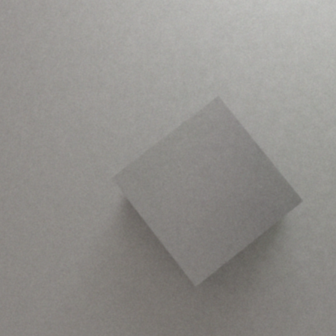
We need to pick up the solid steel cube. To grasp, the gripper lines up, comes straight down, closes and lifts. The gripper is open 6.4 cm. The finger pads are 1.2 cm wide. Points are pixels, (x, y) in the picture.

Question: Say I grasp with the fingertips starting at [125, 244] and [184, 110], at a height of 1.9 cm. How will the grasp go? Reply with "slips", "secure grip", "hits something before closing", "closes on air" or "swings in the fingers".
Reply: slips
